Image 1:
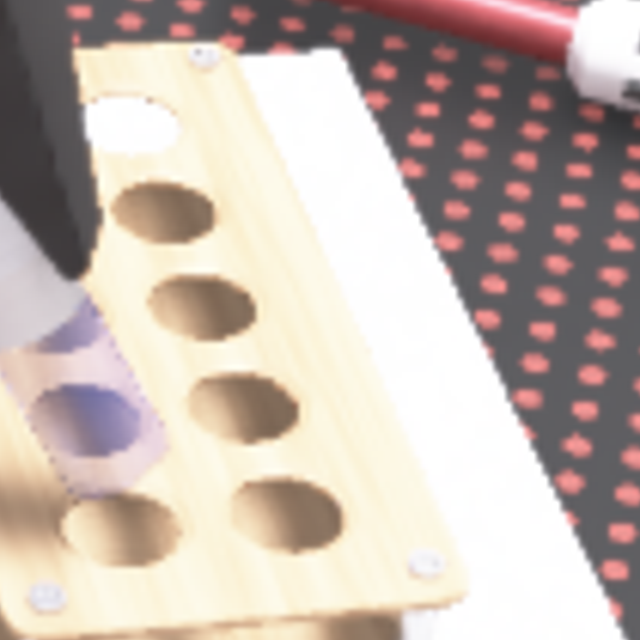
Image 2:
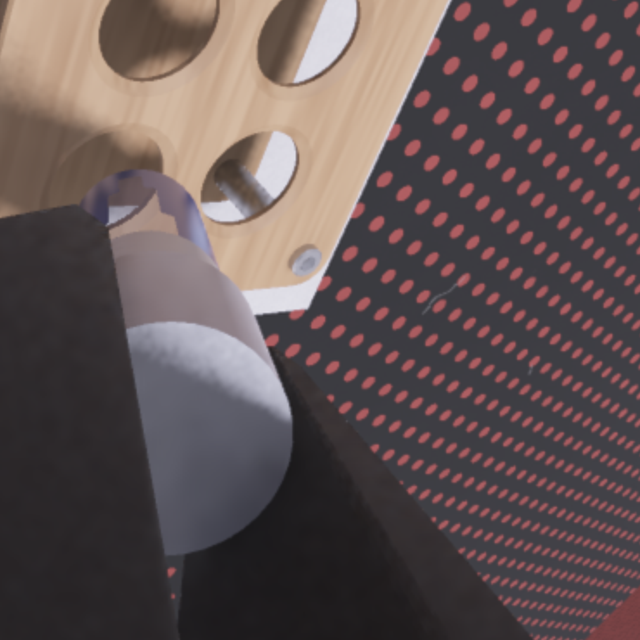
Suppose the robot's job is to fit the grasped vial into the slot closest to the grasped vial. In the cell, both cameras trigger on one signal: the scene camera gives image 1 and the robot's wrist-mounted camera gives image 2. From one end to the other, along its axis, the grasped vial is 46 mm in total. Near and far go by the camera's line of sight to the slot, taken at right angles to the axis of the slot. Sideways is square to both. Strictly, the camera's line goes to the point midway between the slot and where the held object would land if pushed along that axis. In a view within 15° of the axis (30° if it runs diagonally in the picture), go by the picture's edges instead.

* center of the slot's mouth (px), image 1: [122, 523]
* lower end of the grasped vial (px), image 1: [120, 467]
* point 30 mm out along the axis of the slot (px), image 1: [146, 328]
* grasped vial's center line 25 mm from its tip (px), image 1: [23, 300]
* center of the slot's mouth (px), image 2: [110, 187]
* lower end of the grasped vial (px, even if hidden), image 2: [137, 229]
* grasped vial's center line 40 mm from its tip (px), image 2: [160, 397]
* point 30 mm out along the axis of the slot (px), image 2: [245, 370]
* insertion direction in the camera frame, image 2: [-0.47, -0.55, 0.69]
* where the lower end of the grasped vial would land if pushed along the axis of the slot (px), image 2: [104, 183]
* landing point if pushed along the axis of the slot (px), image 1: [113, 521]

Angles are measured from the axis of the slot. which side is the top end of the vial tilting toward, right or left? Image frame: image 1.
left

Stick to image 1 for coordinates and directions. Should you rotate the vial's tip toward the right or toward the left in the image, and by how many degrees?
Toward the left, 33°

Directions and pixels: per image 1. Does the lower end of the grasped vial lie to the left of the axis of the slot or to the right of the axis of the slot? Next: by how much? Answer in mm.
left, 1 mm

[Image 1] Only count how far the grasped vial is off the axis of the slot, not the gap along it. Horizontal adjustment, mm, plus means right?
1 mm

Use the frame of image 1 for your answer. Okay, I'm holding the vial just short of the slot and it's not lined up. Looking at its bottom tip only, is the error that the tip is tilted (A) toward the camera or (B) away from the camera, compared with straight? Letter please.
A

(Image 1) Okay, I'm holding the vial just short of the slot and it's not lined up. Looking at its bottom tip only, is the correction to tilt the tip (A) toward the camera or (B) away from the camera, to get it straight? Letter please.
B

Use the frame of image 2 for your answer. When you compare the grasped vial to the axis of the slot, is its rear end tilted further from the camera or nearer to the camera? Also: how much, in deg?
nearer, 33 degrees

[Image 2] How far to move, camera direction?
1 mm away from the camera.

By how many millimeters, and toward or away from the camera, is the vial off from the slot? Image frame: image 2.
1 mm toward the camera.
